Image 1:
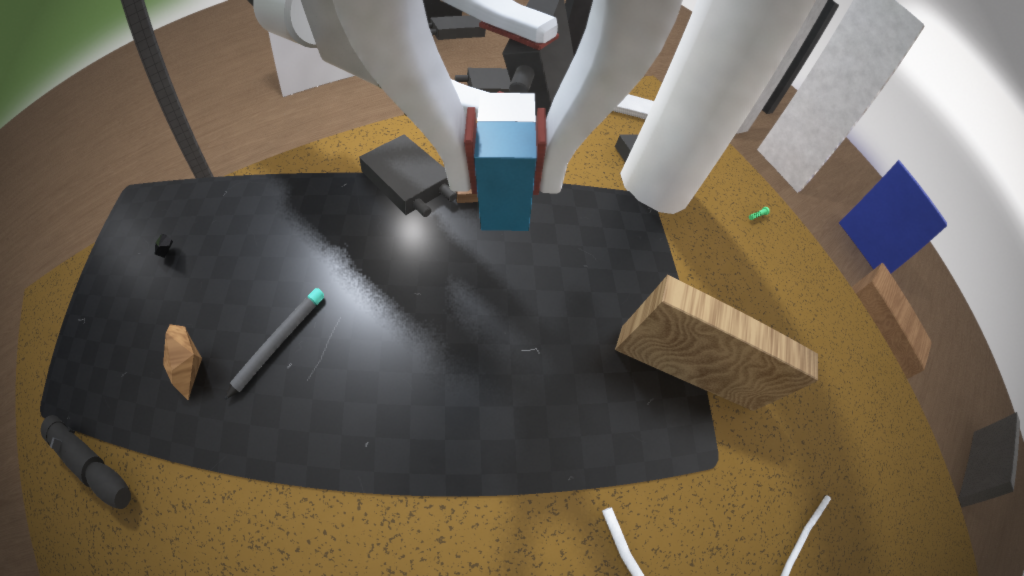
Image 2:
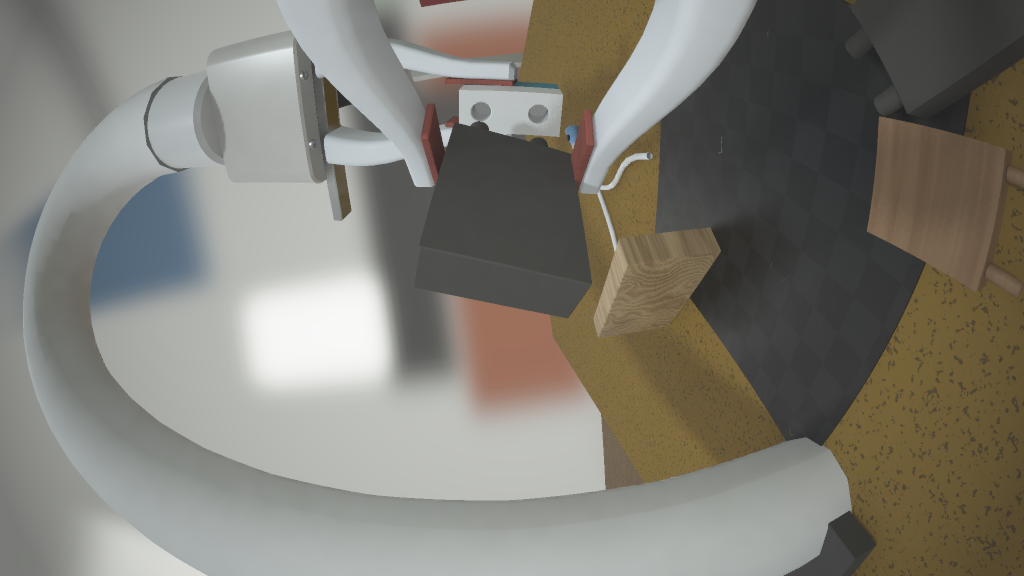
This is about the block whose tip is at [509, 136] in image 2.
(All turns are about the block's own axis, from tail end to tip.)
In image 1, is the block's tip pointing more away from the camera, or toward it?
Toward
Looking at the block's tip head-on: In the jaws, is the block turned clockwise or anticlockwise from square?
Anticlockwise
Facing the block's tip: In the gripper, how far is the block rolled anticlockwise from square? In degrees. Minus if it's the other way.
14.7
